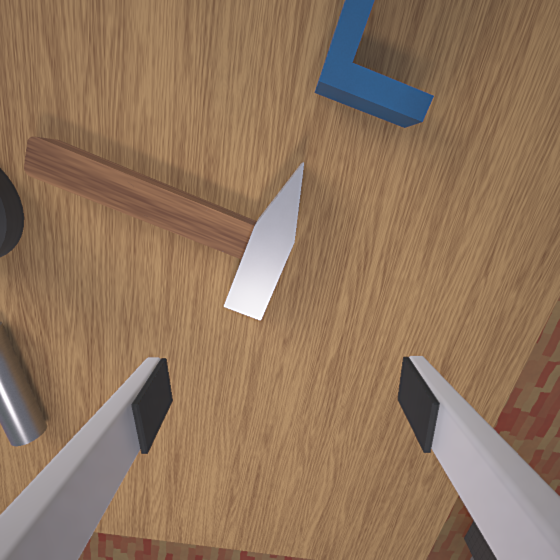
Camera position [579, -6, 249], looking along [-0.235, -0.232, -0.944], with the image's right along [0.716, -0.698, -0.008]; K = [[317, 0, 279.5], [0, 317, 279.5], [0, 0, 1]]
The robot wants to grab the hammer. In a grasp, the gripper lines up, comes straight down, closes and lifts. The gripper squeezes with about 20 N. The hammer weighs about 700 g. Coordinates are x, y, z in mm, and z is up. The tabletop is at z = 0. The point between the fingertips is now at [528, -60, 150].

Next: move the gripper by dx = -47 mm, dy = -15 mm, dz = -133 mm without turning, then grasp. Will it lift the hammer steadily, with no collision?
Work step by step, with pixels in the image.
Open fingertips: [202, 321] and [307, 321]
Their height above the table: 17 mm
Way in: clear.
The fingers overlap it by 13 mm from their tips.
They only catch its edge, so the first finger pushes it aside.
Answer: No
